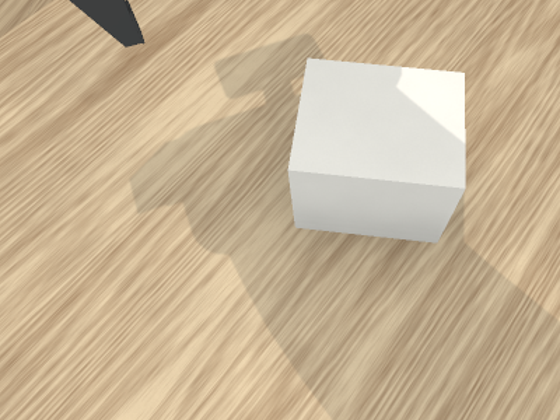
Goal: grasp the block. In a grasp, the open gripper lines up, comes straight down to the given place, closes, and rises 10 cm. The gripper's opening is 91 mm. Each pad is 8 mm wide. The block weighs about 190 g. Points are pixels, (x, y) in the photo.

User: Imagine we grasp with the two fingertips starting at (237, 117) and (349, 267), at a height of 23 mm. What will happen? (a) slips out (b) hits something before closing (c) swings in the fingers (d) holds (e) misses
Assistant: a
